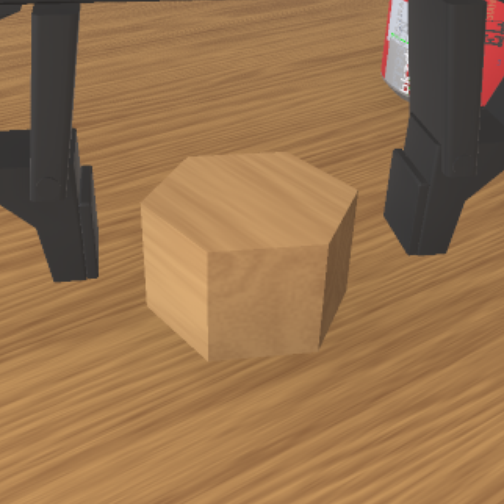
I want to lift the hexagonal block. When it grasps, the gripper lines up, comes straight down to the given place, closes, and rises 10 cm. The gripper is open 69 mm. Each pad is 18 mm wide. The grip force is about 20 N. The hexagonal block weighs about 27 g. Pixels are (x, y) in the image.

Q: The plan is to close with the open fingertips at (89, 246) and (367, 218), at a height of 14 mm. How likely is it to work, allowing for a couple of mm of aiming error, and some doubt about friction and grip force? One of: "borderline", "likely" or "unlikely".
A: borderline
